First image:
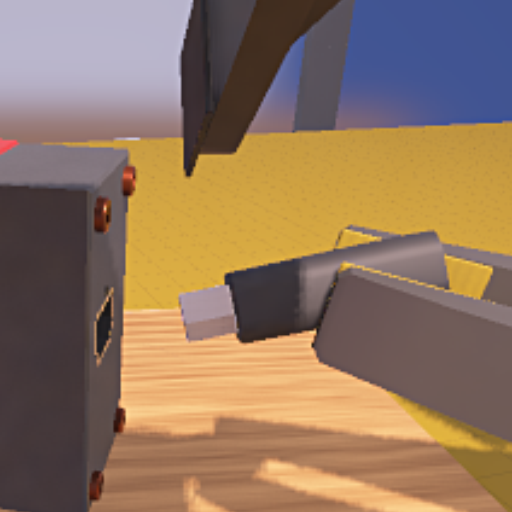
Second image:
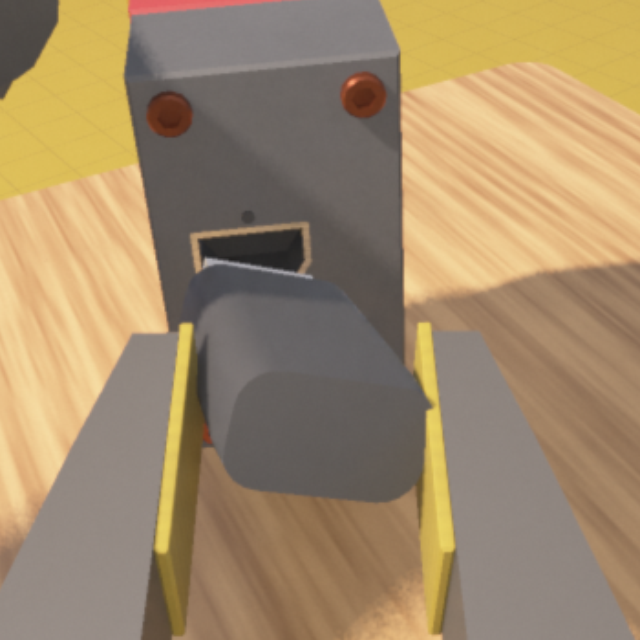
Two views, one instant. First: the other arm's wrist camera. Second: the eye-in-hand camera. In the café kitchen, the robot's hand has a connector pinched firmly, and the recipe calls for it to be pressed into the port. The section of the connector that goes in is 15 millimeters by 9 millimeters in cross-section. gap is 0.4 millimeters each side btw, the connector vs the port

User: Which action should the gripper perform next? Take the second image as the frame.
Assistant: Swing the connector's back end 9° to the left and 16° away from the viewer, pivoting on its tip. Roll it 20° anticlockwise, as seen from its back end. Shift the connector 0.7 mm to the right and 4.0 mm away from the viewer. Then push it straight in.
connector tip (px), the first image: (183, 317)
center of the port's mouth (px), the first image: (104, 327)
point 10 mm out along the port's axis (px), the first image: (154, 332)
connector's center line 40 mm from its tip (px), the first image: (399, 272)
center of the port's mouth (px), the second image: (253, 260)
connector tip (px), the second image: (251, 297)
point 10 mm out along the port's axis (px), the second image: (256, 297)
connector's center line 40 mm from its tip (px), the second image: (320, 419)
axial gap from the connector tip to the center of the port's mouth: 15.5 mm
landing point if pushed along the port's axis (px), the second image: (246, 238)
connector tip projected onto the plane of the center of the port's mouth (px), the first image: (104, 309)
